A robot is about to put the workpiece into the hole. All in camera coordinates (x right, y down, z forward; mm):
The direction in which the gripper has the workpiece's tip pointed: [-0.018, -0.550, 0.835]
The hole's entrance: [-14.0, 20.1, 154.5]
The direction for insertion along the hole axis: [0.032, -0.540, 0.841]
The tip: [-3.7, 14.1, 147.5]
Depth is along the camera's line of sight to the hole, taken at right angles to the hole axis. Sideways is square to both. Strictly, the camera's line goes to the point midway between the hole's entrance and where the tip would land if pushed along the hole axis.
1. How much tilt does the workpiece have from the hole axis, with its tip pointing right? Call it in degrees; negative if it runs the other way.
-3
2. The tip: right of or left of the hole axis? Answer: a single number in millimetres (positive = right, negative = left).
9
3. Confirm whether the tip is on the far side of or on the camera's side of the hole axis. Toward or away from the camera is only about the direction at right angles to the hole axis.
camera's side
